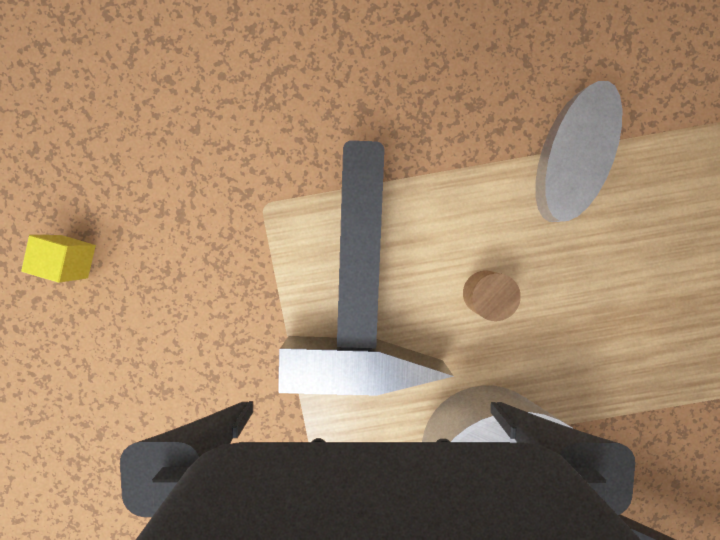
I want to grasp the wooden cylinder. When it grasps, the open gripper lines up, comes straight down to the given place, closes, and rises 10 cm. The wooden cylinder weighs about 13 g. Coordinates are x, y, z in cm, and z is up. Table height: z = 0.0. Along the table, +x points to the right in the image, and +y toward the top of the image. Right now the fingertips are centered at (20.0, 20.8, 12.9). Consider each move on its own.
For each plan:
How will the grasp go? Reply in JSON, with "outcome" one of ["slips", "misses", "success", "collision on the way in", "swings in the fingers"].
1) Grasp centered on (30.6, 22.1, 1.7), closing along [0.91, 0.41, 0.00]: {"outcome": "slips"}
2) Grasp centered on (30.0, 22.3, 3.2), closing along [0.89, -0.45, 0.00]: {"outcome": "misses"}
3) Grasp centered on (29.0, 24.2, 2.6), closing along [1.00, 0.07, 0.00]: {"outcome": "misses"}
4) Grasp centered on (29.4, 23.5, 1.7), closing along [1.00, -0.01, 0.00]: {"outcome": "success"}
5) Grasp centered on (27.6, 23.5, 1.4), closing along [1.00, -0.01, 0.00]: {"outcome": "success"}
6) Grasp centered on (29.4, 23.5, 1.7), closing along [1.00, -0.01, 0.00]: {"outcome": "success"}
